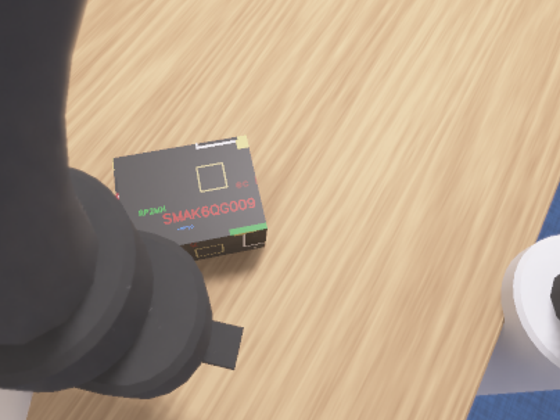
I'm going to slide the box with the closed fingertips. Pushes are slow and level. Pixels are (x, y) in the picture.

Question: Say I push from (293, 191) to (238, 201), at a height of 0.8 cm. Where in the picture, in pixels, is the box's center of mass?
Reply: (190, 203)

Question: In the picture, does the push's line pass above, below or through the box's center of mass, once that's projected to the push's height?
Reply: Through it

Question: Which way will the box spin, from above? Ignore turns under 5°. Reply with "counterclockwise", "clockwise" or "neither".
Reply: neither
